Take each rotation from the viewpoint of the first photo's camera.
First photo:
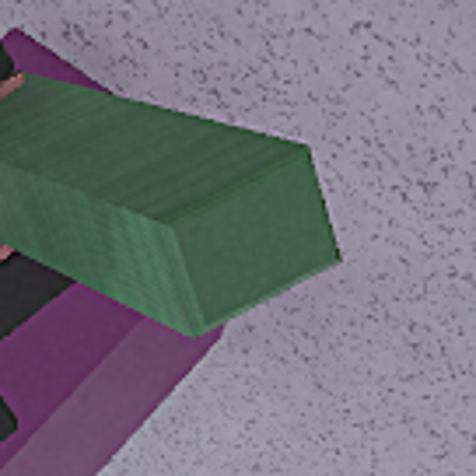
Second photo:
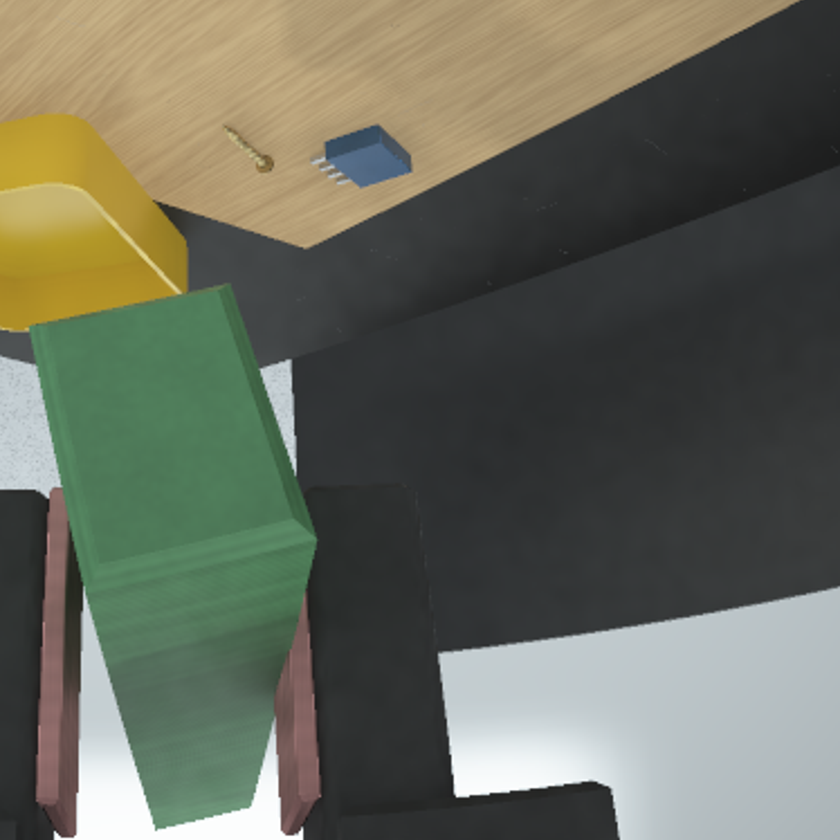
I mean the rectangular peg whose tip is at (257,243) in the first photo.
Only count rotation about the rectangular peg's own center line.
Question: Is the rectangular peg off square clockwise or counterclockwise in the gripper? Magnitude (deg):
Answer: clockwise, 13 degrees

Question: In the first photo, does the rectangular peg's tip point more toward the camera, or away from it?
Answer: toward

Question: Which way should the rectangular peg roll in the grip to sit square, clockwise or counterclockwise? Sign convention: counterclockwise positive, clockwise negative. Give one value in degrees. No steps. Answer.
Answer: 13
